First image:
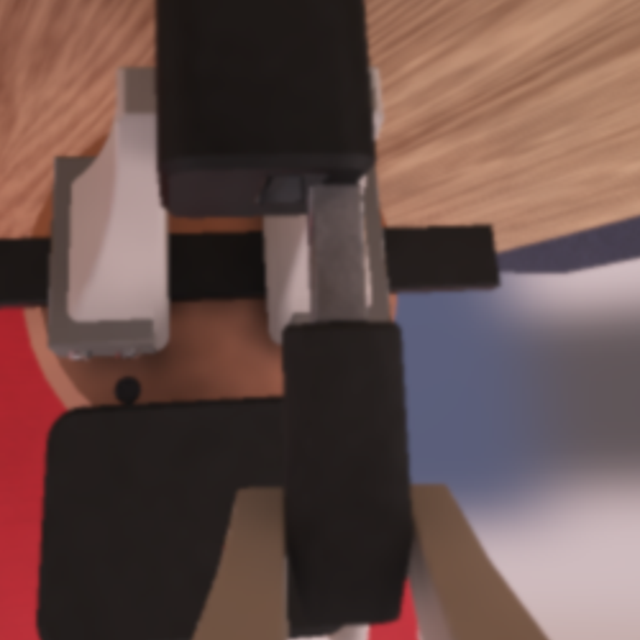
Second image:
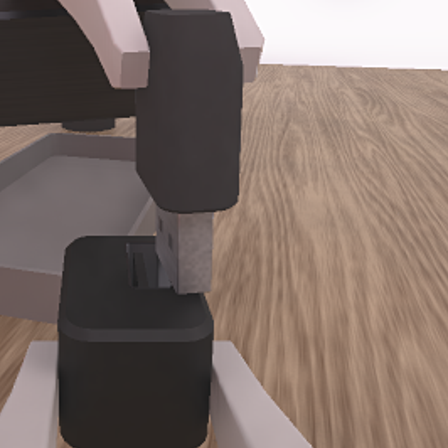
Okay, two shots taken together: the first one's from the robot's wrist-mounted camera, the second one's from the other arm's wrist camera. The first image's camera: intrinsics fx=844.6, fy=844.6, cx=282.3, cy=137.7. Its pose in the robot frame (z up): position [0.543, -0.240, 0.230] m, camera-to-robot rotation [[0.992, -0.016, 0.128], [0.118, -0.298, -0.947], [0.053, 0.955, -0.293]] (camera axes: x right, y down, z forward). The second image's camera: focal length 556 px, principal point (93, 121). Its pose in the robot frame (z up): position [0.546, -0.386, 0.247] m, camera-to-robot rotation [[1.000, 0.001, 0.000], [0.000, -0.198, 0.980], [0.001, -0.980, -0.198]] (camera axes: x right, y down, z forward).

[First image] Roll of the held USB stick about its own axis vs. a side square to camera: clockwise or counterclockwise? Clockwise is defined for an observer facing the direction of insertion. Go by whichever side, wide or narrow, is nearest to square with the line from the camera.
clockwise
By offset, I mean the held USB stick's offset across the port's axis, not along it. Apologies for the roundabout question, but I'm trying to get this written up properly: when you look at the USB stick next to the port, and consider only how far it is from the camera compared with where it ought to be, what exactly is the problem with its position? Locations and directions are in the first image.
It's too far from the camera
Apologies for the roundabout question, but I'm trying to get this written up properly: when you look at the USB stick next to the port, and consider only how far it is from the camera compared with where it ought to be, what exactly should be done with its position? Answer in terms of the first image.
Move it closer to the camera
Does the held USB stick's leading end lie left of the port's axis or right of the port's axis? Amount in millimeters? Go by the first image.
right, 4 mm
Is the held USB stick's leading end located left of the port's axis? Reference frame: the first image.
no
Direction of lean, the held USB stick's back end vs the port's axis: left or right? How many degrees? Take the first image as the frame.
left, 1 deg
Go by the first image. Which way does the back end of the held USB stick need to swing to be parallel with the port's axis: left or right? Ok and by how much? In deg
right, 1 deg
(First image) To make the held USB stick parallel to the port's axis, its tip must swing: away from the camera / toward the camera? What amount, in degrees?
toward, 1 deg
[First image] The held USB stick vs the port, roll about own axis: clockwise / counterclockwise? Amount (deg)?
counterclockwise, 7 deg
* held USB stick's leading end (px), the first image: (332, 196)
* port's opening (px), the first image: (288, 189)
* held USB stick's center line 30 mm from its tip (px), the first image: (345, 543)
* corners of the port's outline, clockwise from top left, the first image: (268, 175), (328, 174), (306, 201), (254, 202)
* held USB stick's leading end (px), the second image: (181, 270)
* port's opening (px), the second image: (147, 263)
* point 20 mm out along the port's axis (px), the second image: (150, 125)
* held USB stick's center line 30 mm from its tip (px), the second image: (184, 48)
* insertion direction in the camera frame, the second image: [0.00, 0.97, 0.24]
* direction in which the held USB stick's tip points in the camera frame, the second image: [0.03, 0.97, 0.24]
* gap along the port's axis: 0 mm
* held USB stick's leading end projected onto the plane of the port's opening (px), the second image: (181, 272)
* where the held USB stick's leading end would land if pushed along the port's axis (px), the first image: (332, 193)
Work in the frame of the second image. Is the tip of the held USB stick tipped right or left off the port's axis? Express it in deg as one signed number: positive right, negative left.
1
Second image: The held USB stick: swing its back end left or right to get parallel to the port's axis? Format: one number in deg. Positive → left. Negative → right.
-1
